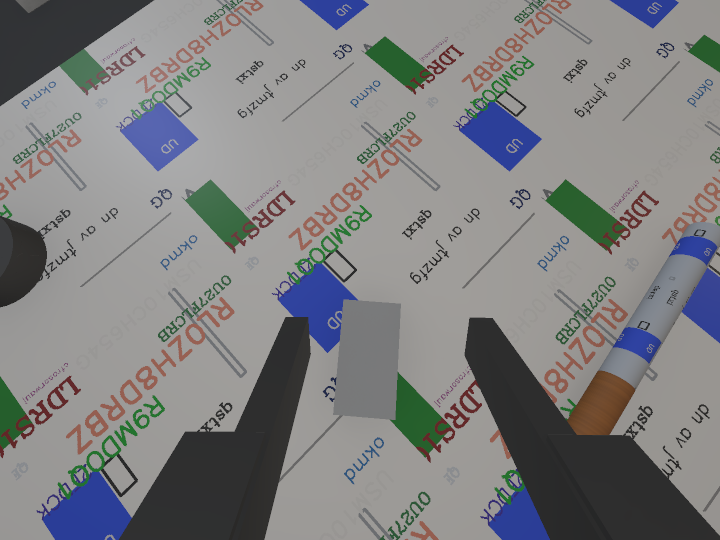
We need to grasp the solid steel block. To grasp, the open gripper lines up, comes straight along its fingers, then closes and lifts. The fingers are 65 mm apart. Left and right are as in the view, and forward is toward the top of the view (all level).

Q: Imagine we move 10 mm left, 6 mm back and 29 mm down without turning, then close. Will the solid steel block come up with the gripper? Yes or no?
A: Yes
